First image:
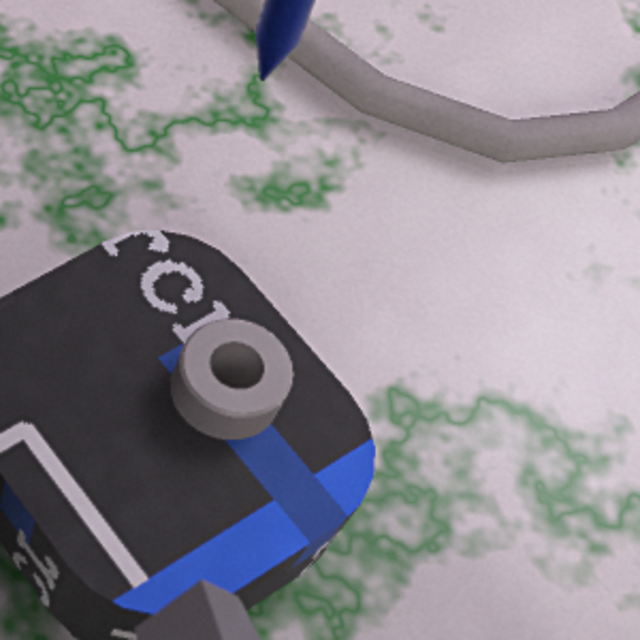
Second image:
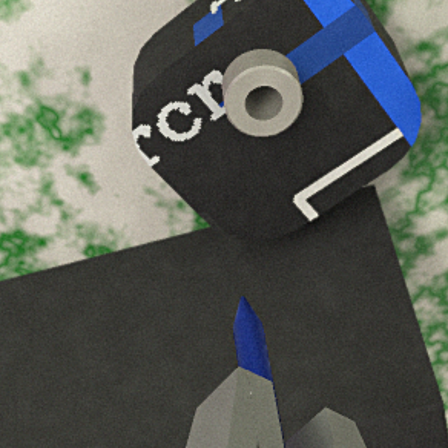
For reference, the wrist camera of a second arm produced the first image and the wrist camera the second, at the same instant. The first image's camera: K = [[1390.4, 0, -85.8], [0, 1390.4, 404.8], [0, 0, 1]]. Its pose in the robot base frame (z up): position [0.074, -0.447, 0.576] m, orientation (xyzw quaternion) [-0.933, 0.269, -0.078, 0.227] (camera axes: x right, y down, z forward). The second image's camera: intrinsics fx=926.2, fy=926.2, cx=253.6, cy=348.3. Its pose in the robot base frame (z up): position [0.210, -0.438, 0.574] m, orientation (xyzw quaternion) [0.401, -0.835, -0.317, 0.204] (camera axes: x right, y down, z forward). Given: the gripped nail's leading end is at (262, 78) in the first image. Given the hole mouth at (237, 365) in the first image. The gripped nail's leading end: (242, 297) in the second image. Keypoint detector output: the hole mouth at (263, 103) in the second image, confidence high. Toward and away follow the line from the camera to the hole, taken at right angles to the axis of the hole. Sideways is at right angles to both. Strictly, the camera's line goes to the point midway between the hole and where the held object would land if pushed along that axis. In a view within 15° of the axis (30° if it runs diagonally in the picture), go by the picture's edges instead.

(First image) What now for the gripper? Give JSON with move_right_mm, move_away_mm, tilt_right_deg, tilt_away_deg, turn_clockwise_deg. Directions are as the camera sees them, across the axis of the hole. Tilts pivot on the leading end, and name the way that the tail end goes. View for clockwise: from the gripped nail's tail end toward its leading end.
{"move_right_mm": 8.0, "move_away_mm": -3.7, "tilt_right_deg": 0, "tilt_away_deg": 2, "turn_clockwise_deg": 0}
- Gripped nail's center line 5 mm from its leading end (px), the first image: (276, 38)
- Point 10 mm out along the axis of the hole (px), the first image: (259, 316)
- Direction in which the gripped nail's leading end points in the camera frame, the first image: [-0.01, 0.44, 0.90]
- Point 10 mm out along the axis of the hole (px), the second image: (270, 138)
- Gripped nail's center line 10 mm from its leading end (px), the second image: (252, 352)
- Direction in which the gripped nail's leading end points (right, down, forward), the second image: [-0.12, -0.70, 0.70]
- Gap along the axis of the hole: 38 mm
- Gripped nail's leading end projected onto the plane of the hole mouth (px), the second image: (224, 140)
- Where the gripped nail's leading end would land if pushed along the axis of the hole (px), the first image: (177, 311)
